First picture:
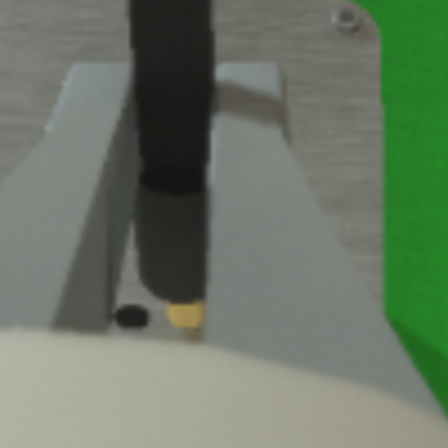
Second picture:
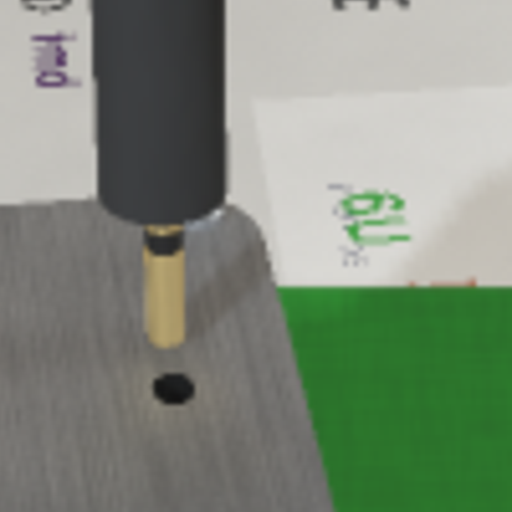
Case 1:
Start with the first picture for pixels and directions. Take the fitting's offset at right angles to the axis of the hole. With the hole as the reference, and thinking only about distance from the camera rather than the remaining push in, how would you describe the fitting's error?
Closer to the camera than the target

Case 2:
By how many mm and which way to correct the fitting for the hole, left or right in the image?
7.3 mm left
